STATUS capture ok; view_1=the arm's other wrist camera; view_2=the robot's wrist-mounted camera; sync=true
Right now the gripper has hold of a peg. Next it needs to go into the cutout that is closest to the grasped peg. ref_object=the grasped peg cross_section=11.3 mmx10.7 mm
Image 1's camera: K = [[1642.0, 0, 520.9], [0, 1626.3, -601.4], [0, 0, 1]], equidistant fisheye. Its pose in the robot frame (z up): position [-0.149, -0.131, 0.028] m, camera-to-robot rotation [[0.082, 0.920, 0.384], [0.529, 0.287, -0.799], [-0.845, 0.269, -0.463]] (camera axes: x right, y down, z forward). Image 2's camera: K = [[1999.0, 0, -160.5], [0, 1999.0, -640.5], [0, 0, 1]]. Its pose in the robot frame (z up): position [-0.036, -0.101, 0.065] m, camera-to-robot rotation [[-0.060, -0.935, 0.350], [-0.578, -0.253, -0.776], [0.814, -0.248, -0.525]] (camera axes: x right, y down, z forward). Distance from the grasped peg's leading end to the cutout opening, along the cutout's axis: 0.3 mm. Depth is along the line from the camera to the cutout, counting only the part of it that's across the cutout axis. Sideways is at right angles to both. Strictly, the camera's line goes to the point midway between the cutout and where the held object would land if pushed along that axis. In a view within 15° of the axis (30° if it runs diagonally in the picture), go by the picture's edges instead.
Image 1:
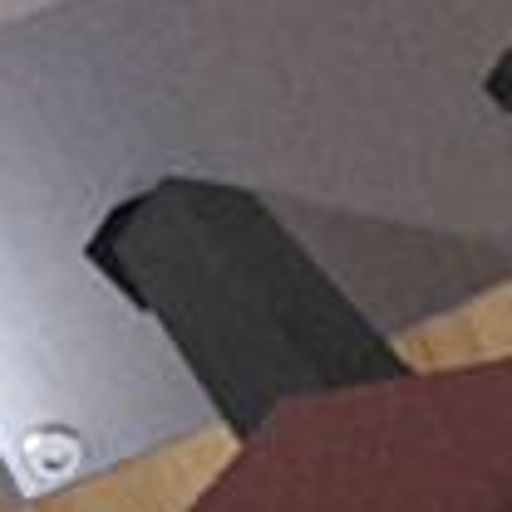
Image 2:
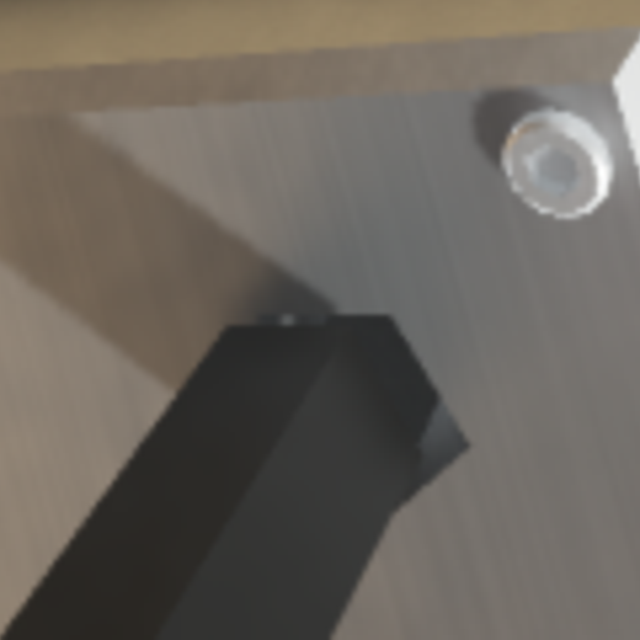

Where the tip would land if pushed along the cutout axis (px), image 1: (186, 232)
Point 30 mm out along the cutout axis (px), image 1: (303, 429)

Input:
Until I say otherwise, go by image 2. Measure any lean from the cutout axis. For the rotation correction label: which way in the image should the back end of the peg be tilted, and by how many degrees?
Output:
Right, 2°

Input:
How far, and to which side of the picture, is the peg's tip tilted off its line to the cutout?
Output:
2° to the right
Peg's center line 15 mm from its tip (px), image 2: (212, 577)

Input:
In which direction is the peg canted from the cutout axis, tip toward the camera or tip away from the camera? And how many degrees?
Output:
Away, 2°
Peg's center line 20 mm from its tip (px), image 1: (281, 359)

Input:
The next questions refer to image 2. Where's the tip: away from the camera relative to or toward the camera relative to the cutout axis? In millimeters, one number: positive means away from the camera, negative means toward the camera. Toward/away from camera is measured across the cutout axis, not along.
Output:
1

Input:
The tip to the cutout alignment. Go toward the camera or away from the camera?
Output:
Toward
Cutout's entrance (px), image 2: (350, 406)
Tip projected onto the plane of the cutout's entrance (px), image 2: (316, 405)
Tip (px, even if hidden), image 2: (314, 408)
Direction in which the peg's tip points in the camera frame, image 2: [0.52, -0.08, 0.85]
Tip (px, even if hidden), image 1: (188, 234)
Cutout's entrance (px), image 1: (163, 242)
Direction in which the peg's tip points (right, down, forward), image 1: [-0.47, 0.04, 0.88]

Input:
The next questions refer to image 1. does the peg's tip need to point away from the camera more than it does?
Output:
yes

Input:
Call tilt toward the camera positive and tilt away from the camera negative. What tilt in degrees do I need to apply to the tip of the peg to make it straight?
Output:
-2°

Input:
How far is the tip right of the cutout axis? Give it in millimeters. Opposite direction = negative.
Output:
2
